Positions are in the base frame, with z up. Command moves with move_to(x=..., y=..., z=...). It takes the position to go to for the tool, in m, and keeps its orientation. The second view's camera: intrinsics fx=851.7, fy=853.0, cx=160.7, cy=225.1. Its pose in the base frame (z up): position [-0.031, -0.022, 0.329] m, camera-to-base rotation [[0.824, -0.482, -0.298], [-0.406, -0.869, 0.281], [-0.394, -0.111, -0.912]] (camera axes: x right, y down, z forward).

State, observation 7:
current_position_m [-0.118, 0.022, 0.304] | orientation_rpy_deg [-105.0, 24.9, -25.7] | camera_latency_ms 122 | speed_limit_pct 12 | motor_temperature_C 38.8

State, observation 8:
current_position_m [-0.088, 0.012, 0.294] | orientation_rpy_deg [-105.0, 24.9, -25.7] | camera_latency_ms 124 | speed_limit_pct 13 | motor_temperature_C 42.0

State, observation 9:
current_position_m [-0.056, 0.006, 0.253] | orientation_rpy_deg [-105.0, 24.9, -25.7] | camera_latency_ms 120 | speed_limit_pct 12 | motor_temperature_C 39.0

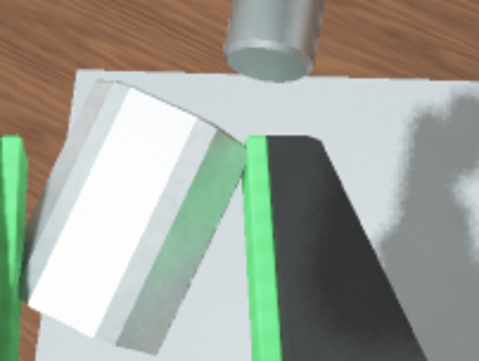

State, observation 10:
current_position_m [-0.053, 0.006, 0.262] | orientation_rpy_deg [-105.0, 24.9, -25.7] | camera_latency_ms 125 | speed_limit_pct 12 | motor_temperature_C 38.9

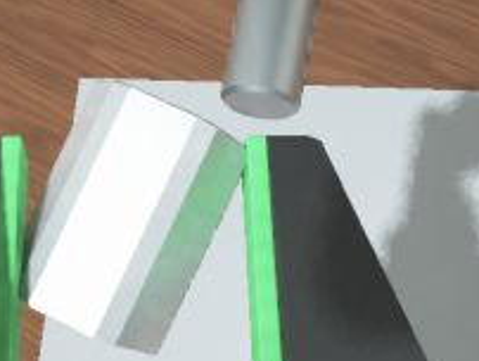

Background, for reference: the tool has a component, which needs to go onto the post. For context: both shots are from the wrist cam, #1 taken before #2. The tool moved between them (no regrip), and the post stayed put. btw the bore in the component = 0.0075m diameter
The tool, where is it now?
[-0.053, 0.006, 0.262]

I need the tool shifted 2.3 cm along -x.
move_to(x=-0.076, y=0.006, z=0.262)
